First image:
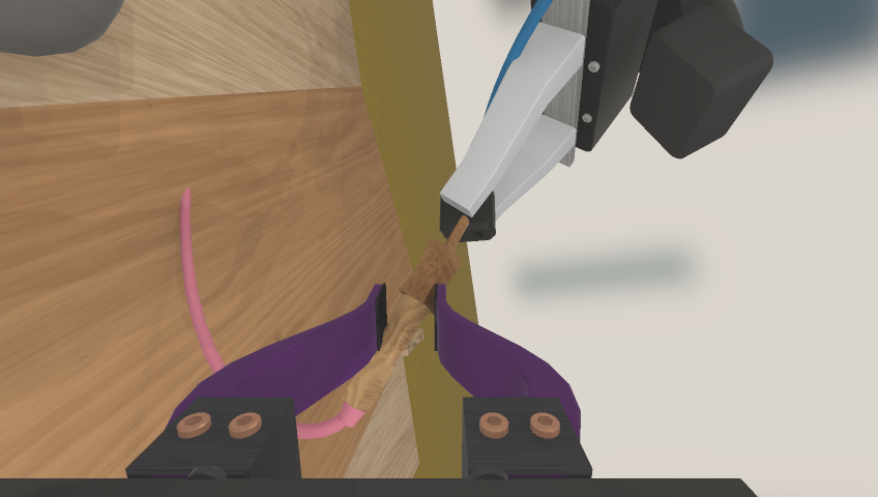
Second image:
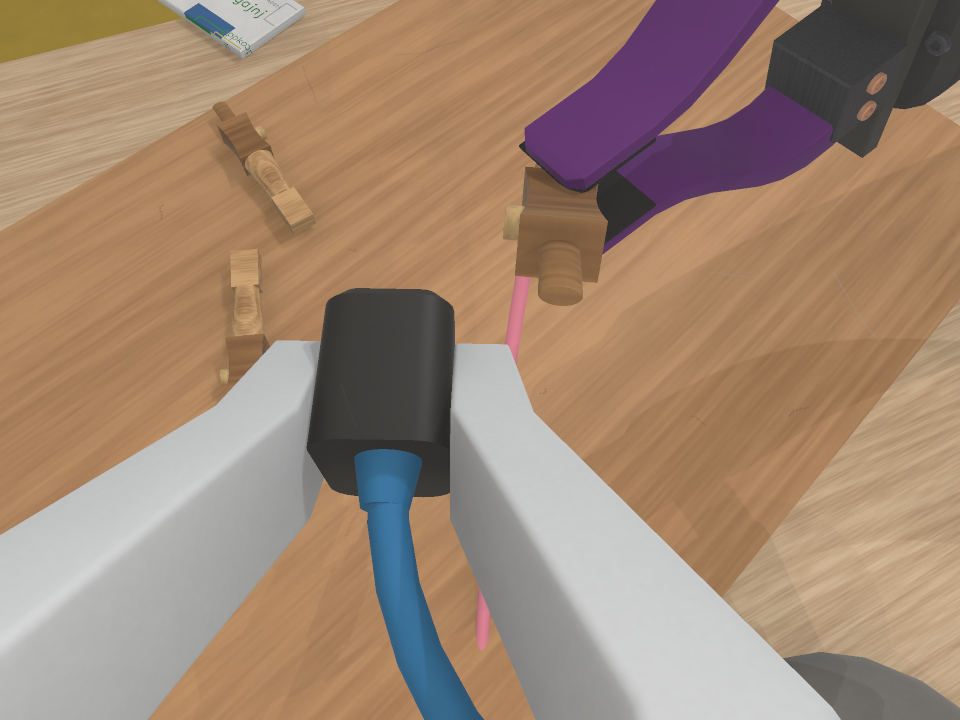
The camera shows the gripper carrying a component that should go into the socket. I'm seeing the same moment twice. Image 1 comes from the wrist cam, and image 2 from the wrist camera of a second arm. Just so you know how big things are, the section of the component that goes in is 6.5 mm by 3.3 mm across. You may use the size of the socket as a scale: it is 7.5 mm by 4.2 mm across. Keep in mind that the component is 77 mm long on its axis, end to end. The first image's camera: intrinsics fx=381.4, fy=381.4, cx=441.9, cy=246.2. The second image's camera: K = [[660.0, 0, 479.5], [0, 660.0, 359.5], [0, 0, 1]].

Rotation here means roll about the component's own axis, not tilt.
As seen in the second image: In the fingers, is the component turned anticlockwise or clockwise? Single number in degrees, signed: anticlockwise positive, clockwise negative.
-15

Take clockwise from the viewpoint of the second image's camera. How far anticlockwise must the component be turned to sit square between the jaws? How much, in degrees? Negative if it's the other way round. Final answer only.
15

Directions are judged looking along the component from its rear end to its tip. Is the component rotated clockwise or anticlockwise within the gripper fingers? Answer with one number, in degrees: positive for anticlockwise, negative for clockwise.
15

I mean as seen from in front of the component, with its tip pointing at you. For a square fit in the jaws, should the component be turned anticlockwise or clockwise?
anticlockwise
